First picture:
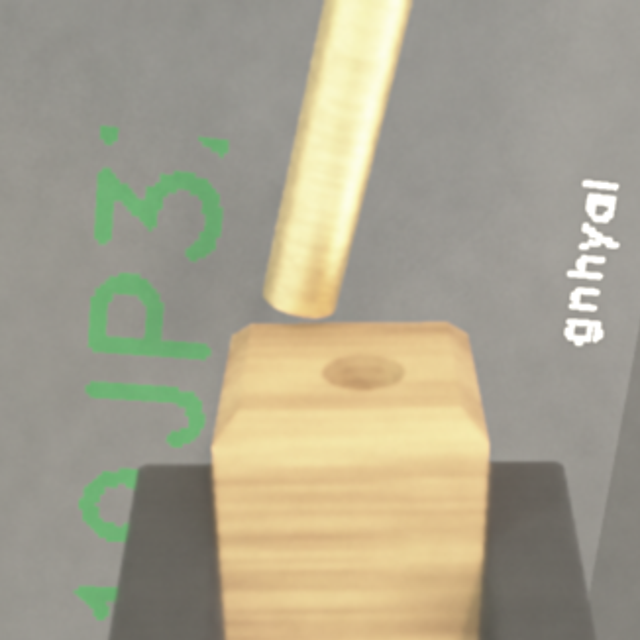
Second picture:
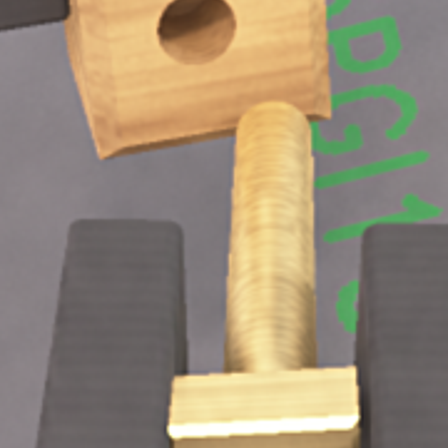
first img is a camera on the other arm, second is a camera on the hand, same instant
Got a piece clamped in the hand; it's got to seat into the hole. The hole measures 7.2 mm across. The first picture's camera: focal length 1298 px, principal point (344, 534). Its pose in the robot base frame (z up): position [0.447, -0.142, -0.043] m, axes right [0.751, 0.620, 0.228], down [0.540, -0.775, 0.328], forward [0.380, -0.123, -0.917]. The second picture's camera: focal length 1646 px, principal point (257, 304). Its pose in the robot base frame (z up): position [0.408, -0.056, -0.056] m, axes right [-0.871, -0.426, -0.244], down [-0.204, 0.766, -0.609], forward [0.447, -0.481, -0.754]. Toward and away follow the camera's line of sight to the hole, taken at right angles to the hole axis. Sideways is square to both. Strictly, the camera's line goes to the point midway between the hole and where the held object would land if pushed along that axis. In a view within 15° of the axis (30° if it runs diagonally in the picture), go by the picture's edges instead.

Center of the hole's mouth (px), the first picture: (363, 372)
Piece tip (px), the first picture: (299, 299)
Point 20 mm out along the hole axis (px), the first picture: (363, 138)
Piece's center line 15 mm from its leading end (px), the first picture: (335, 143)
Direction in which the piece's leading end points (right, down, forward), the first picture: [-0.23, 0.80, 0.56]
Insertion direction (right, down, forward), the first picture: [0.01, 0.84, 0.54]
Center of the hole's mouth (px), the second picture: (196, 28)
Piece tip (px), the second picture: (273, 135)
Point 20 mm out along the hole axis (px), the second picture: (245, 133)
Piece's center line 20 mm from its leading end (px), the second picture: (272, 245)
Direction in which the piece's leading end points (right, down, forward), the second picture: [0.02, -0.54, 0.84]
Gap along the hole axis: 2 mm
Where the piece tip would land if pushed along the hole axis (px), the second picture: (268, 123)
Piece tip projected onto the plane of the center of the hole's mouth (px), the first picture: (300, 322)

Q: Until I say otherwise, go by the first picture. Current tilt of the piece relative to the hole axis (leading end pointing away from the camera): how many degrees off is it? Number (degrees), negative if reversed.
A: 3

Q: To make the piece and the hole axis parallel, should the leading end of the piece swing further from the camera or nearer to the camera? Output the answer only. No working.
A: Nearer

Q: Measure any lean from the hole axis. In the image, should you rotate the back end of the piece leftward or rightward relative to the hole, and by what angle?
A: Leftward, 14°

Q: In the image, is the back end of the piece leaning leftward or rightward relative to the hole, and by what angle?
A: Rightward, 14°

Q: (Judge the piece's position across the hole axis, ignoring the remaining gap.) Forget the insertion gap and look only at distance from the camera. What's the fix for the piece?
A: Move it toward the camera.

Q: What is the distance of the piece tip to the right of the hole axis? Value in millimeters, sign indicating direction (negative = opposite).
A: -6
